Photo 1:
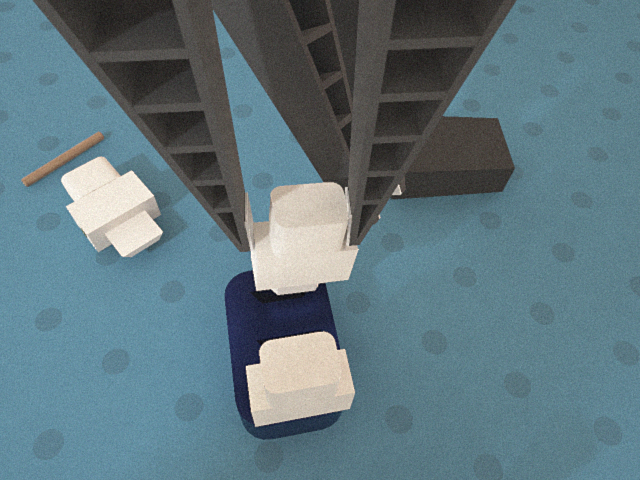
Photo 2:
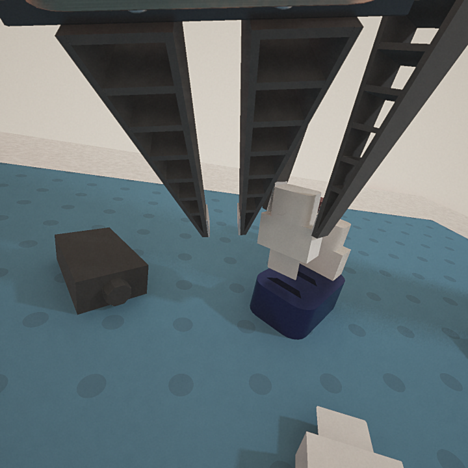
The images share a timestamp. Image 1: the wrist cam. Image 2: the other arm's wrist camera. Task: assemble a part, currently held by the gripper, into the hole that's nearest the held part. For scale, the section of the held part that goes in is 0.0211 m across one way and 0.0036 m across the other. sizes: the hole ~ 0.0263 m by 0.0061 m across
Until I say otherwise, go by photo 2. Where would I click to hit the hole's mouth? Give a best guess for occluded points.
(285, 286)

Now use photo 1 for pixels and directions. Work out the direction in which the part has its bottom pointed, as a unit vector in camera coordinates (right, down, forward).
[-0.12, 0.57, 0.81]

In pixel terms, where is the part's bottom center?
(295, 289)

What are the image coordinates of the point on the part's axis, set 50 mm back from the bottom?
(308, 212)

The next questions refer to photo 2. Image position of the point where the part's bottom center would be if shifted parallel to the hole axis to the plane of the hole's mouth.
(280, 280)

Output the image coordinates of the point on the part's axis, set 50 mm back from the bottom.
(296, 196)

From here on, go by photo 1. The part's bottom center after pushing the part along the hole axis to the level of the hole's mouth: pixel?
(295, 296)

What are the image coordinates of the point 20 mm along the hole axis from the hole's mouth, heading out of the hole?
(280, 269)

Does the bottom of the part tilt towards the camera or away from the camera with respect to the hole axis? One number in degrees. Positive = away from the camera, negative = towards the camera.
-2.0

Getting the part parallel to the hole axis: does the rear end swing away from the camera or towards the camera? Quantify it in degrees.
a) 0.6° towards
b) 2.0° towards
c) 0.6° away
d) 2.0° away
b

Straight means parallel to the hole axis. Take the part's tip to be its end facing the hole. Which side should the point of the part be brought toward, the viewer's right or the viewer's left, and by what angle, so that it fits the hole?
The viewer's right, 5.0°

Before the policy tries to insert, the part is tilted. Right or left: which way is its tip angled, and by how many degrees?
Left, 5.0 degrees

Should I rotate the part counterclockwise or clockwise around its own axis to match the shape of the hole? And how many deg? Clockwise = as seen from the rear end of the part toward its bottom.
Clockwise, 0.7°

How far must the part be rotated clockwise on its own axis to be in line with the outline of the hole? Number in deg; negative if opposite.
0.7

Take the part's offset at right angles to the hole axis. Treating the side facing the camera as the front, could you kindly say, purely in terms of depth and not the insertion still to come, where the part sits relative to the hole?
In front of it

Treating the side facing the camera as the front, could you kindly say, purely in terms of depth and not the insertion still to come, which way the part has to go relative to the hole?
Toward the back

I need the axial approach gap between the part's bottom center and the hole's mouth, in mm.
6 mm

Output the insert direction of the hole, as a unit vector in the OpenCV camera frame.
[-0.04, 0.54, 0.84]

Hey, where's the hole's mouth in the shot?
(281, 293)

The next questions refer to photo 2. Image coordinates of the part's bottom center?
(282, 272)
